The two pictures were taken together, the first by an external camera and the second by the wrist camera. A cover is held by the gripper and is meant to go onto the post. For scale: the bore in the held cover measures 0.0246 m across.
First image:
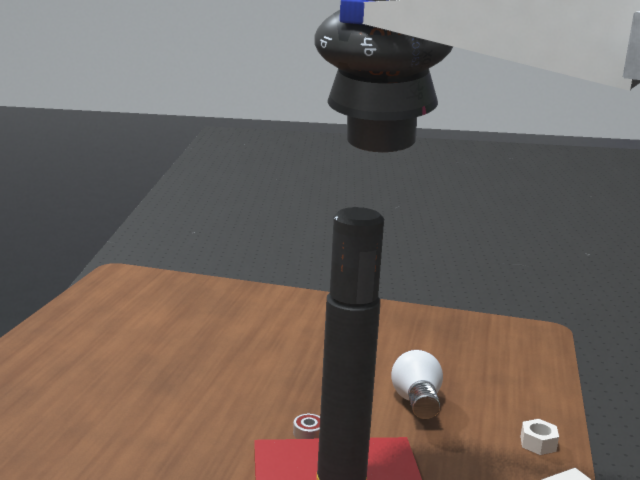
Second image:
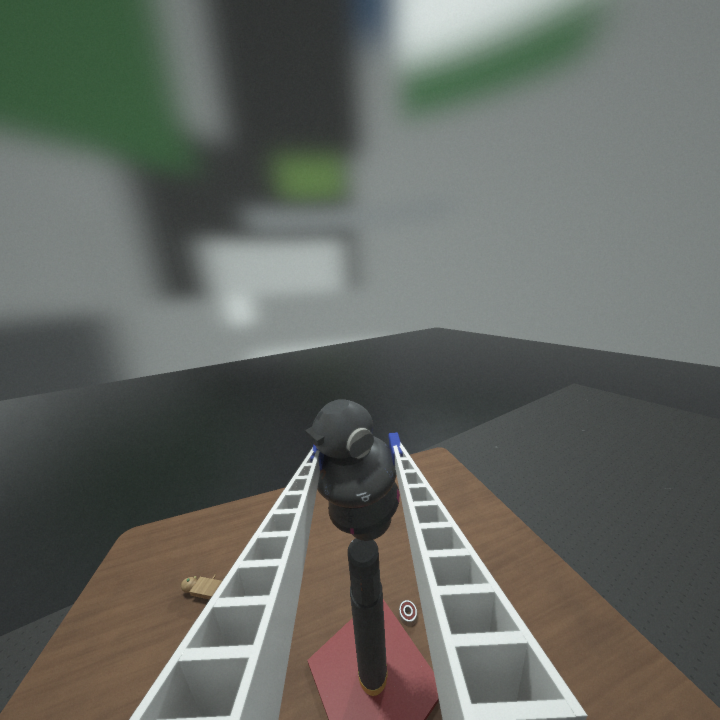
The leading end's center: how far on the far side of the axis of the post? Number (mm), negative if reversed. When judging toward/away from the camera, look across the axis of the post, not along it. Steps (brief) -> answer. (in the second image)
The second image: leading end at (369, 518), post at (362, 548)
The first image: leading end at (381, 139), post at (359, 213)
Let g be the gap along the axis, d the offset away from the second image's camera, and s the offset to the right in the second image
s ≈ 6.2 mm
In the second image it looks 15.7 mm out along the axis: 0.6 g + 0.8 d - 0.02 s = 15.7
In the first image it looks 33.1 mm out along the axis: 0.95 g + 0.12 d + 0.28 s = 33.1
Solving: g = 33.7 mm, d = -5.5 mm
=> -5.5

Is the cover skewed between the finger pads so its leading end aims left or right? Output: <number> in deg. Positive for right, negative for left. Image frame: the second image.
10

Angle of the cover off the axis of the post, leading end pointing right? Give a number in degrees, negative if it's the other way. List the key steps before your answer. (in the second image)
Leading end at (369, 518)
50 mm back along its center line: (351, 457)
If it were straight, that would be at (365, 454)
The difference has a component of 14.1 px left
At about 1.64 px/mm, that's 14.1 / 1.64 = 8.6 mm
Its top leans asin(8.6 / 50) = 10° that way, so its leading end points right
=> 10

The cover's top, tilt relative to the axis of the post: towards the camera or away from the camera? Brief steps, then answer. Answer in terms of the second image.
If it were straight, the cover would be seen about 42° from end-on
It's seen about 41° from end-on
Its top leans 42 - 41 = 1° towards the camera, so its leading end points away from the camera
=> towards
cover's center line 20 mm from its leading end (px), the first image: (382, 95)
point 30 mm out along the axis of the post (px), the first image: (363, 148)
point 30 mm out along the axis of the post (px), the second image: (360, 516)
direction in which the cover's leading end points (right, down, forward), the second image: [0.23, 0.92, 0.30]
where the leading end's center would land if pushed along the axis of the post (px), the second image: (372, 555)
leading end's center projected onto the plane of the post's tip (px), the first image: (375, 212)

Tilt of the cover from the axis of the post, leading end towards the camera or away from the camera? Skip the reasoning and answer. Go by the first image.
away

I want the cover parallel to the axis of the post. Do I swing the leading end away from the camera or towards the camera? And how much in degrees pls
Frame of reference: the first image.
towards, 10°
